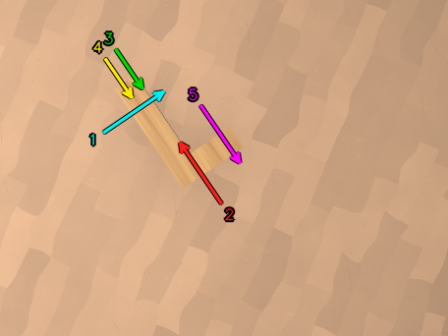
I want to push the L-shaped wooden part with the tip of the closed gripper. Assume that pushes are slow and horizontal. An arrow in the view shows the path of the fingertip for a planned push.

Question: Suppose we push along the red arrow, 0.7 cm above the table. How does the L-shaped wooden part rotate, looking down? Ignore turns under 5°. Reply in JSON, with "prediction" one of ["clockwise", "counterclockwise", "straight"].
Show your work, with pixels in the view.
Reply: The push goes from (221, 203) to (180, 143).
In the view, it goes mostly up.
The center of mass is at (176, 138).
The push's line passes through the center of mass.
Pushing up, through the center of mass, slides it with almost no turn.
Answer: {"prediction": "straight"}
